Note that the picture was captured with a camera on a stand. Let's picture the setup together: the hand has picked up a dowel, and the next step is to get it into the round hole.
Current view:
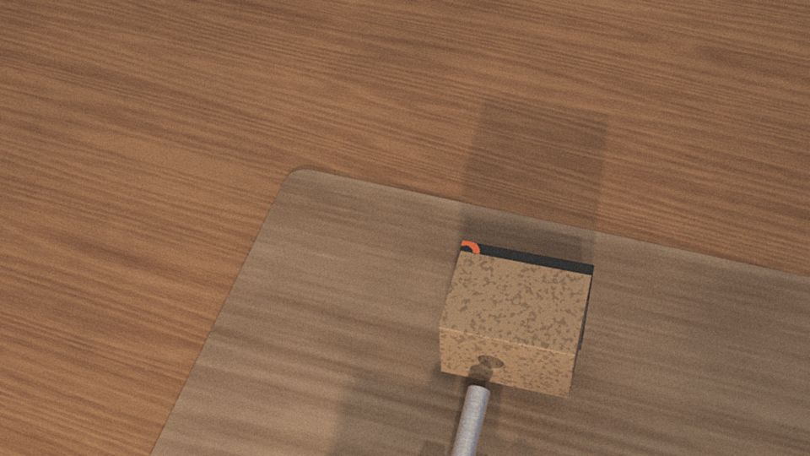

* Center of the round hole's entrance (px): (490, 363)
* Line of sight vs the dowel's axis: 71°
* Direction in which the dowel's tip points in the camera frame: [0.26, -0.86, 0.44]
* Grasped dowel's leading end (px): (479, 390)
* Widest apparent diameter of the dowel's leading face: 23 px
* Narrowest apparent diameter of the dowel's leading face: 7 px
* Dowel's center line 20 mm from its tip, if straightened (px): (466, 438)
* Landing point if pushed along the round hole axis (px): (486, 362)
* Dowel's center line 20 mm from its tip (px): (466, 441)

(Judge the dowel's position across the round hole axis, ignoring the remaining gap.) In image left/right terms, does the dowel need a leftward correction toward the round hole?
No

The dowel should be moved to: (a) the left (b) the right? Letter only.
b

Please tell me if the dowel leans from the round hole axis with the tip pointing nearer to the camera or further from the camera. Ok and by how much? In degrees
Nearer, 9°
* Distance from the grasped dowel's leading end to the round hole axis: 1.5 mm
